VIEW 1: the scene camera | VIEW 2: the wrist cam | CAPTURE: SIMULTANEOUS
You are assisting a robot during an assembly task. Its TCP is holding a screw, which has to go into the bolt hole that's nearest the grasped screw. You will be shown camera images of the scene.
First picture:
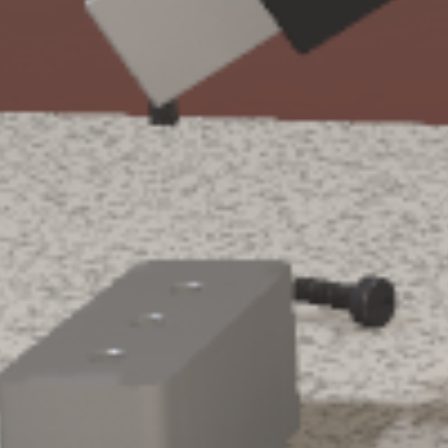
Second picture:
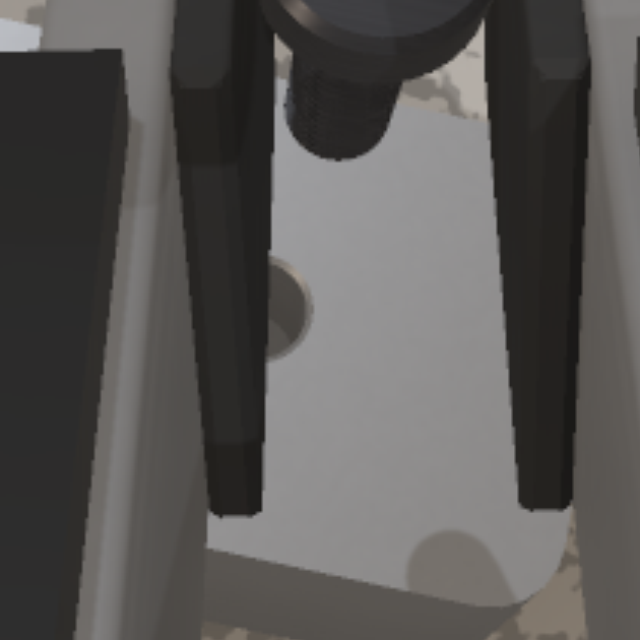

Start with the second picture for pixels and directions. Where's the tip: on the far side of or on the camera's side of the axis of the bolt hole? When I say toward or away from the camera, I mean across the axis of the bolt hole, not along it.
far side

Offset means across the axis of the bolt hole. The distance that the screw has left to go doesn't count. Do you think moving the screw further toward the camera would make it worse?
No
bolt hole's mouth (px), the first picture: [186, 288]
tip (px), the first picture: [164, 123]
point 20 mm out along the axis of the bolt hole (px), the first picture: [178, 167]
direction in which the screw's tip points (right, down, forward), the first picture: [0.06, 0.99, 0.16]
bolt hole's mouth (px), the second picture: [257, 308]
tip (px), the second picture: [337, 111]
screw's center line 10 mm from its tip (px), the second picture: [357, 32]
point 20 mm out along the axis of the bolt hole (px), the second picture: [280, 200]
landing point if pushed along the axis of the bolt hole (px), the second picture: [296, 270]
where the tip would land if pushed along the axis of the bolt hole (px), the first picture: [174, 285]
